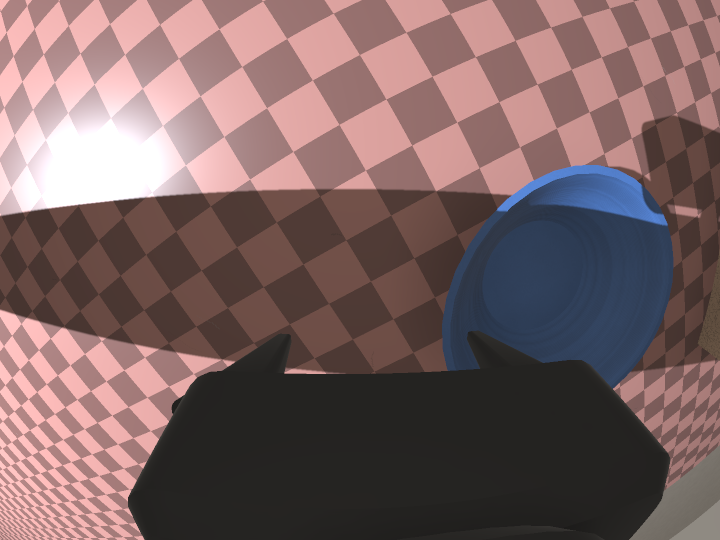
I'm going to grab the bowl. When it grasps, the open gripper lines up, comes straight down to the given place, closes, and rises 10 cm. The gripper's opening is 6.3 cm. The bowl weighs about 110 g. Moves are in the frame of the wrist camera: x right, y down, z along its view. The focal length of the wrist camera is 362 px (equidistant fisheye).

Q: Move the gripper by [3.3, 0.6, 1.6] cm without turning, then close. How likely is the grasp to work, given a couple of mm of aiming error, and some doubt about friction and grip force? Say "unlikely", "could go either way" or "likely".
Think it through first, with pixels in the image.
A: Open fingertips: [381, 346] and [527, 340]
Their height above the table: 5.2 cm
Way in: clear.
Between the pads: nothing. They close 0.3 cm short of it.
Answer: unlikely

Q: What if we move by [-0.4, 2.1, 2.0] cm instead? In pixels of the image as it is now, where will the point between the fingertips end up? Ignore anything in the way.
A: [368, 380]

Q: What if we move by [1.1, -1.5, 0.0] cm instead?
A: [414, 296]
